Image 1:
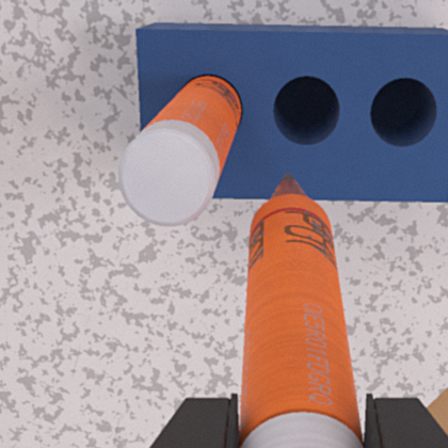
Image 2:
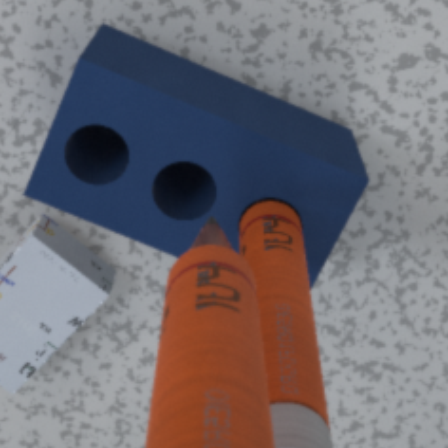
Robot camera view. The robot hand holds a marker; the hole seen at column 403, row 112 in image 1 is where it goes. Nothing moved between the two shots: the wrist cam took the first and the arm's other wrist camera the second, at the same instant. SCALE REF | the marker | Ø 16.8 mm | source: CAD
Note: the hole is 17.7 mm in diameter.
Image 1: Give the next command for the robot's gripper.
Swing the marker's back end 7° toward the top of the picture, pivoting on its leading end. Move the marker 30.6 mm to the right and 10.4 mm toward the top of the picture. Then slide it straight in.
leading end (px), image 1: (287, 176)
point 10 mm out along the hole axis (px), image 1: (407, 117)
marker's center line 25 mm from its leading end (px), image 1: (289, 213)
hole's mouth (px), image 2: (96, 155)
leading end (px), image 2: (211, 220)
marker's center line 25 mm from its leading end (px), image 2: (211, 262)
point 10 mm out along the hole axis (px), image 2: (90, 169)
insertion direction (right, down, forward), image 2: [0.03, -0.28, 0.96]
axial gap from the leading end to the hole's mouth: 33.0 mm
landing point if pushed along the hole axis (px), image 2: (216, 164)
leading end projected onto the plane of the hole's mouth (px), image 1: (288, 152)
